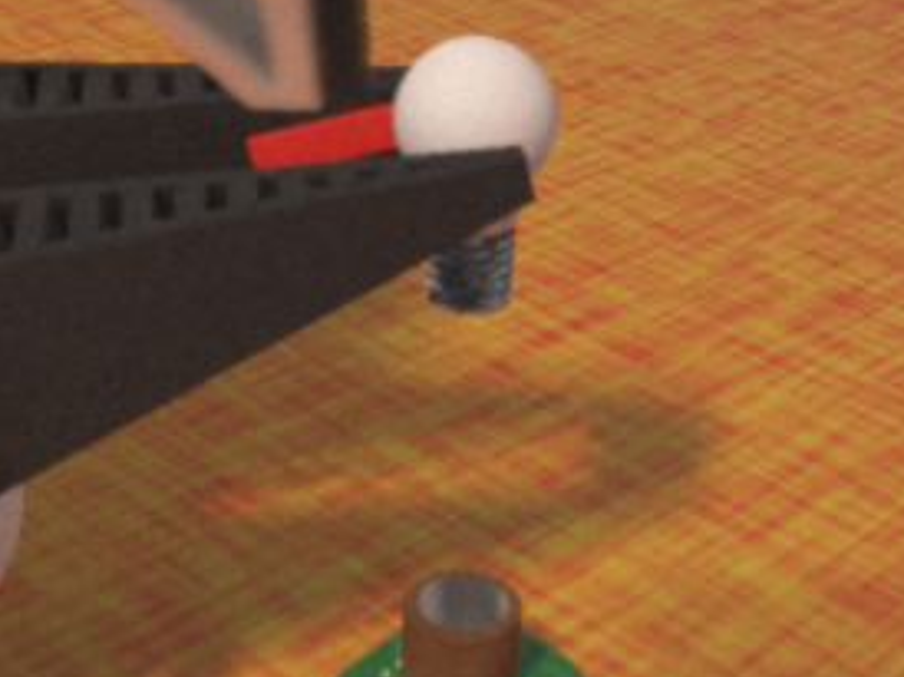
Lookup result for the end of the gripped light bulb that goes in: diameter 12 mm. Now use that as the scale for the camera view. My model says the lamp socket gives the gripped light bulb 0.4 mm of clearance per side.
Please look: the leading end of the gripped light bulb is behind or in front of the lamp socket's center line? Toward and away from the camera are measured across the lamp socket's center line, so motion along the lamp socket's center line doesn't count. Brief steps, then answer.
Lower end at [468, 297], lamp socket at [463, 602]
Gap along the axis ≈ 44.5 mm
Pushed straight in, it lands at [450, 569]
Its miss has a component of 31.9 px away from the viewer
Scale that way ≈ 4.2 px/mm
Offset = 31.9 / 4.2 = 7.6 mm
Final answer: Behind
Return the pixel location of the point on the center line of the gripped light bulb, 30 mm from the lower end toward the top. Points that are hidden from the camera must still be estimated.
[477, 82]
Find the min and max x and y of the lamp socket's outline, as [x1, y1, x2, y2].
[418, 575, 508, 630]
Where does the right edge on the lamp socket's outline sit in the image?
[508, 605]
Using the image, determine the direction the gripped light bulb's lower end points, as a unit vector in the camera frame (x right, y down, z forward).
[-0.06, 0.88, 0.48]
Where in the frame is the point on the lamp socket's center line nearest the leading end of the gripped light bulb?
[483, 326]
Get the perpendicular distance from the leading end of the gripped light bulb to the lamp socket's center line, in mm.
7.9 mm
